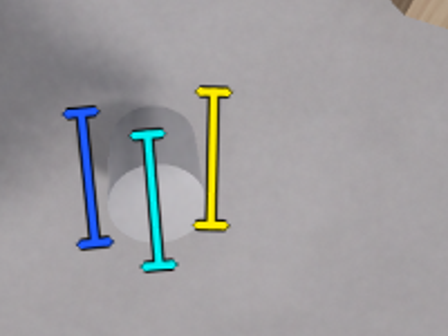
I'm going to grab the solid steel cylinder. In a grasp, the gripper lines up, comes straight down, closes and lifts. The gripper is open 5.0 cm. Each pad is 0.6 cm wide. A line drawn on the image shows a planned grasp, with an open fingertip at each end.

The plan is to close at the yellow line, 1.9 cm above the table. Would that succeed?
No
